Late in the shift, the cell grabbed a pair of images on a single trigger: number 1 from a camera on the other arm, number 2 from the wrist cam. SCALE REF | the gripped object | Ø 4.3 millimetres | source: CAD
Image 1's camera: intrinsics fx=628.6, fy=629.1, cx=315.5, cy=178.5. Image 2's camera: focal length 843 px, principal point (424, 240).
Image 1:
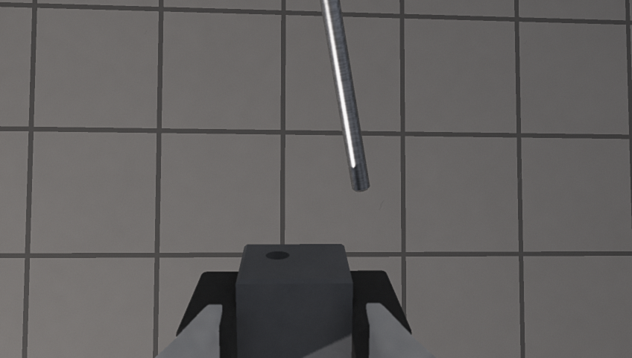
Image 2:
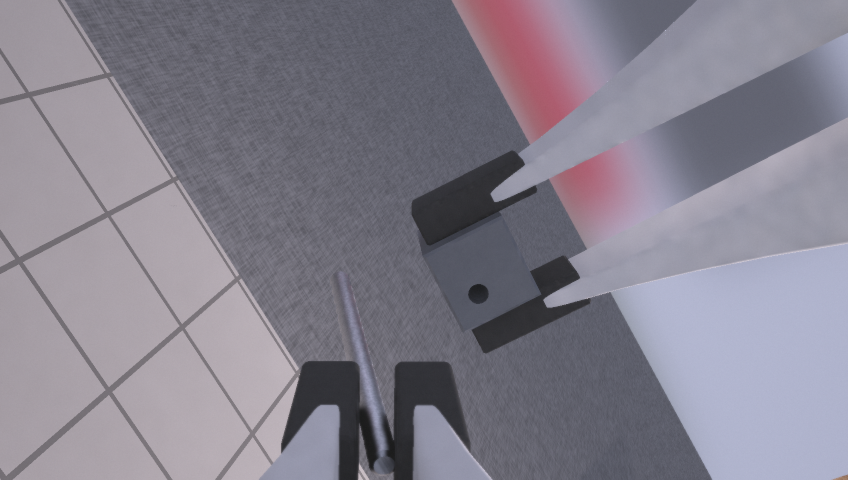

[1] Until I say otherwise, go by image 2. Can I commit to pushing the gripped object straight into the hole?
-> Not yet. Swing the gripped object's tail end 8 degrees left and 8 degrees up in the image, pivoting on its tip. Shift the gripped object 31 mm right and 6 mm down in the image. Then push it straight in.
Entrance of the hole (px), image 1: (277, 255)
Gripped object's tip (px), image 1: (361, 189)
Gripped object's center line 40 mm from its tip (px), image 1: (332, 18)
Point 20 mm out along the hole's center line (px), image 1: (276, 156)
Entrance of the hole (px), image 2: (478, 293)
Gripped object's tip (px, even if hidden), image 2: (339, 279)
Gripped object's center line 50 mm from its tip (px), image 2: (367, 393)
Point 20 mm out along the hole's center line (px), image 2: (489, 319)
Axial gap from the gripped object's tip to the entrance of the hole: 7 mm
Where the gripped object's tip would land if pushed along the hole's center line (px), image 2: (341, 272)
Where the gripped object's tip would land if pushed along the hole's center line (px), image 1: (360, 218)
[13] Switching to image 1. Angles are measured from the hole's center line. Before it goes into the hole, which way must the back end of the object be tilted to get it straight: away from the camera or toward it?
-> The back end must be tilted 4° away from the camera.
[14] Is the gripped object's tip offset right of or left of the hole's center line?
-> Right
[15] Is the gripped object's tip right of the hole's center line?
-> Yes
